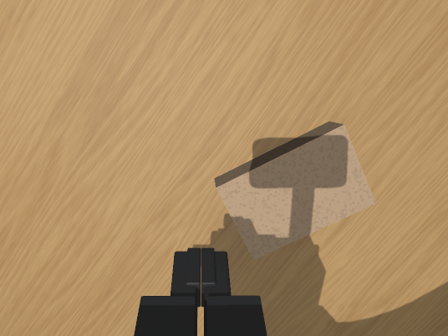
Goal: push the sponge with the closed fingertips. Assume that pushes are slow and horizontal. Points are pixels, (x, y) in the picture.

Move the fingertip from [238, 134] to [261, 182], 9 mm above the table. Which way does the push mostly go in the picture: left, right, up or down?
down

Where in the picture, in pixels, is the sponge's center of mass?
[291, 190]

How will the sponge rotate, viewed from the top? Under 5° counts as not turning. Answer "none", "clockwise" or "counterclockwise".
counterclockwise
